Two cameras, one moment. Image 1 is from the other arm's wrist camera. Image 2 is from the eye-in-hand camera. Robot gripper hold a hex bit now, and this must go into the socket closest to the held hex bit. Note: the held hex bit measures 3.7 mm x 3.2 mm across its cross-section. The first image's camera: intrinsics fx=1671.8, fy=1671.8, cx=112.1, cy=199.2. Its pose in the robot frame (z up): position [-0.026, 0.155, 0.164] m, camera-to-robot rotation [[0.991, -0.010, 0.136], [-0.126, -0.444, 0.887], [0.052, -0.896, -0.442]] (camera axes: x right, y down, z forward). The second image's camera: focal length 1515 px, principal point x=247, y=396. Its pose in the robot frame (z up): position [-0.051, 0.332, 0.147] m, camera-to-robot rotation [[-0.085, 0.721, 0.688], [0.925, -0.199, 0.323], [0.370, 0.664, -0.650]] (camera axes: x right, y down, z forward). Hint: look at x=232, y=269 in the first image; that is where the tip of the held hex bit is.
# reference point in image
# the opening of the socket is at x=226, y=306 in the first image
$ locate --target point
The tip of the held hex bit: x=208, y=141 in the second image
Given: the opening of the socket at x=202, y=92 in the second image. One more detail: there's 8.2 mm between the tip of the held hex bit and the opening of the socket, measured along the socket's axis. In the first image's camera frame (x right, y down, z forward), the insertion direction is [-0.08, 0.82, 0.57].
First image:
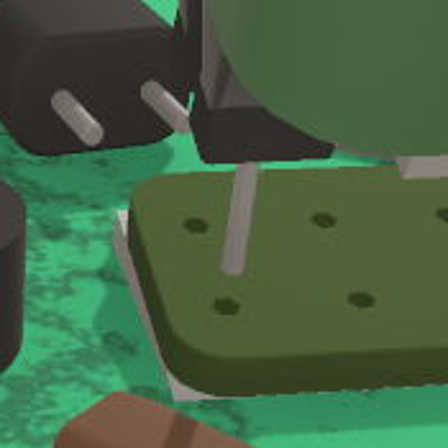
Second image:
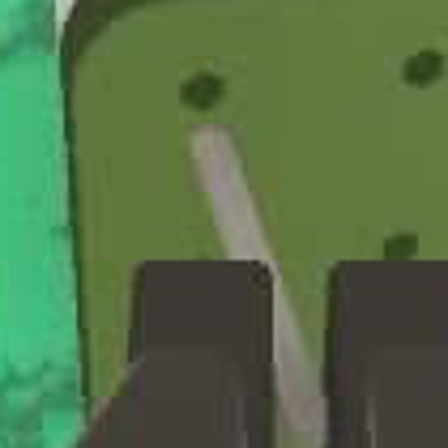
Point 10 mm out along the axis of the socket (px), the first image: x=233, y=255
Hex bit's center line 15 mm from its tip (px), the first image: x=244, y=190
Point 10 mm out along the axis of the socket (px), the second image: x=225, y=154
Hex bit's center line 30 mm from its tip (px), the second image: x=288, y=366
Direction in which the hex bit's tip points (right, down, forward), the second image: [-0.22, -0.69, 0.69]
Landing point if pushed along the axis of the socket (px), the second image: x=190, y=91
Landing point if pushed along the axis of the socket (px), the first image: x=226, y=311
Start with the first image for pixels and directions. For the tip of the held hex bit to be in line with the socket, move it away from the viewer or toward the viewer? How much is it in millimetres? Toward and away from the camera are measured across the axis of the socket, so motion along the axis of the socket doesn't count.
Away, 1.2 mm
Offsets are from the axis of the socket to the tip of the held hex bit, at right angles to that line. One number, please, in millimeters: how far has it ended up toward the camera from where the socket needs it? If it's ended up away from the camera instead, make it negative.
+1.2 mm
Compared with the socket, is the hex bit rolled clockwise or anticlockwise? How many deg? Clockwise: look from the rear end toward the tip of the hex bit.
Anticlockwise, 1.8°
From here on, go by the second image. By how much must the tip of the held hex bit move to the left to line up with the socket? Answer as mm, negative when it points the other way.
-1.1
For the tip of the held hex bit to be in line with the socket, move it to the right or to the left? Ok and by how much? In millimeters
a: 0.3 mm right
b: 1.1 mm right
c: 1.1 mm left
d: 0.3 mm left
b
